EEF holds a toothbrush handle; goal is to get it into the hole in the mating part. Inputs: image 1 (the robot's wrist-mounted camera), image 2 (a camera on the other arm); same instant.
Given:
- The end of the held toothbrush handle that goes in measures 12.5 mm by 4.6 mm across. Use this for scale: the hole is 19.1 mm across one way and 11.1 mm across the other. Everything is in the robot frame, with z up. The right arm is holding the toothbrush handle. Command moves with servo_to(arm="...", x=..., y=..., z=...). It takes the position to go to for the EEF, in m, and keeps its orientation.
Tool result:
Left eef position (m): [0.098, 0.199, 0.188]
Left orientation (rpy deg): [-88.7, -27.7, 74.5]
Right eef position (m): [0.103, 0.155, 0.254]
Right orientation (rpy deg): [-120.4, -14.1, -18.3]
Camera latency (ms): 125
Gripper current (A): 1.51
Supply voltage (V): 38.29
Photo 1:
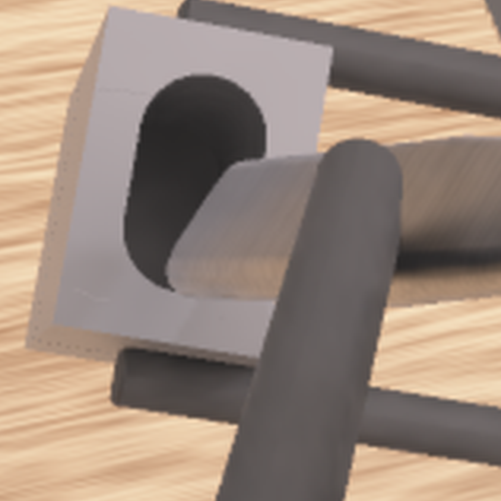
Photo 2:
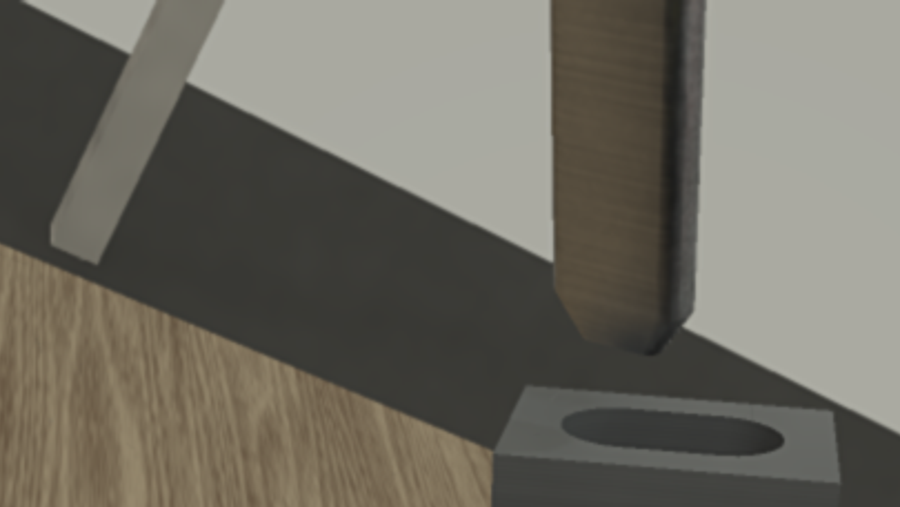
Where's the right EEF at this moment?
[0.103, 0.155, 0.254]
